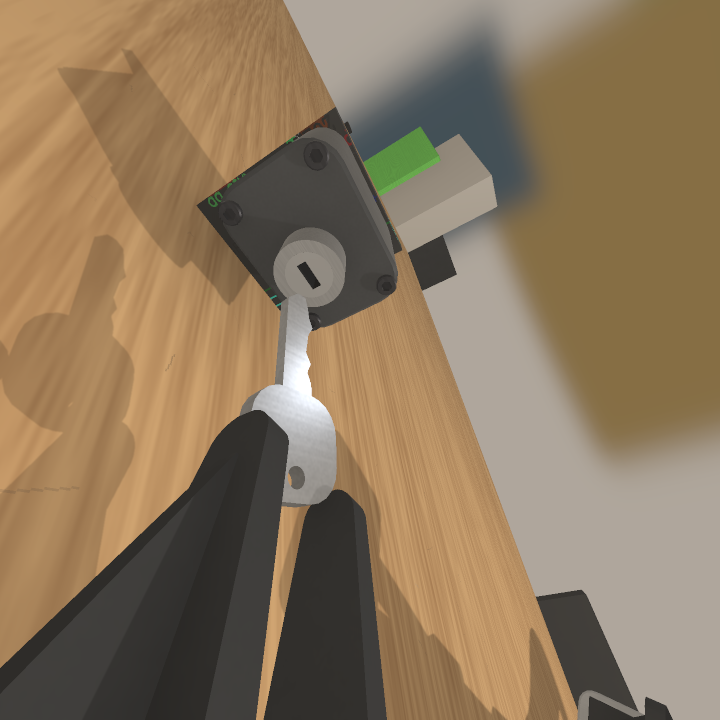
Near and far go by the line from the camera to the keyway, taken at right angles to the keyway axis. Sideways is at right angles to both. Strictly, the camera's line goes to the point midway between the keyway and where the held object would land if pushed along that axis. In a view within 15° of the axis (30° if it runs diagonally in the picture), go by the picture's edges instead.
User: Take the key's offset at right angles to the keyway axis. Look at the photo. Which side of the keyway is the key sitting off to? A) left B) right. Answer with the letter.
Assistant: A
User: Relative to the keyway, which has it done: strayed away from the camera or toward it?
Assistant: toward
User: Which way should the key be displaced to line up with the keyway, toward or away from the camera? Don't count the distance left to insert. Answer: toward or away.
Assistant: away
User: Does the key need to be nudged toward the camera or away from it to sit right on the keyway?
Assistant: Away from it
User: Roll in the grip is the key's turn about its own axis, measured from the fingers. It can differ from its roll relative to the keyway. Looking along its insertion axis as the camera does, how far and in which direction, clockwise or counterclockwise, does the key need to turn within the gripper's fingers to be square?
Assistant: It needs to turn 11.2° clockwise in the fingers.
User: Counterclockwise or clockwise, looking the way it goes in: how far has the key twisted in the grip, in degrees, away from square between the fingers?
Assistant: counterclockwise, 11.2 degrees
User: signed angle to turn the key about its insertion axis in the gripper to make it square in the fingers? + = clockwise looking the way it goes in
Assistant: +11.2°
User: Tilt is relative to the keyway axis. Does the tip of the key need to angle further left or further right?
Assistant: Further right
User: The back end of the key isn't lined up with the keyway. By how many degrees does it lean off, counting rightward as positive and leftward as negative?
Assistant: +10.5°
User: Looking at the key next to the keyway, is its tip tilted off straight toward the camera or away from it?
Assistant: Its tip is tilted off toward the camera.
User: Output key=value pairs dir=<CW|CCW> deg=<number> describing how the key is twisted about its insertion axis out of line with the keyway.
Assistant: dir=CCW deg=11.1
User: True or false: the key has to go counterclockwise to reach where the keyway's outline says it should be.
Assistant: False.
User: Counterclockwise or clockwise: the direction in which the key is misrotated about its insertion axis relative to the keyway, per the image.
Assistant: counterclockwise
